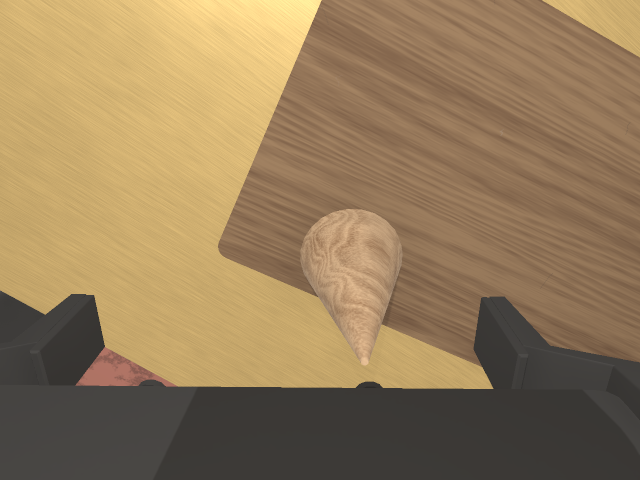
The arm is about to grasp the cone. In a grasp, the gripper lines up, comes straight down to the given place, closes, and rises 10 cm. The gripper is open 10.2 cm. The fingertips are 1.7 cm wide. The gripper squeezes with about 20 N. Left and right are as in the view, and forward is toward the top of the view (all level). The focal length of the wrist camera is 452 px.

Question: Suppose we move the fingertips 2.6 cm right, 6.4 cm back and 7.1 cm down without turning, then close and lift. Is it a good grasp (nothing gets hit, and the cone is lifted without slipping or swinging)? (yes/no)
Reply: yes

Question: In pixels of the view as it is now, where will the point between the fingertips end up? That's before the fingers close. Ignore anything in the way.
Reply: (358, 358)

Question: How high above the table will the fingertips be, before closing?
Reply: 11.0 cm

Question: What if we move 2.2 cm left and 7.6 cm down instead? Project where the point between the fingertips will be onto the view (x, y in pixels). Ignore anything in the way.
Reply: (249, 225)

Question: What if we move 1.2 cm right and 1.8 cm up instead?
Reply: (334, 364)

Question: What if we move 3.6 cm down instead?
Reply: (295, 265)

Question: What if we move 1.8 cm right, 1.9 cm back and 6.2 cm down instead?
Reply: (343, 281)

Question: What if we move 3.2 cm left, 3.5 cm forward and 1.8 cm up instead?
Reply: (120, 224)

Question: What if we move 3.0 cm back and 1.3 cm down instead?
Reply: (293, 381)
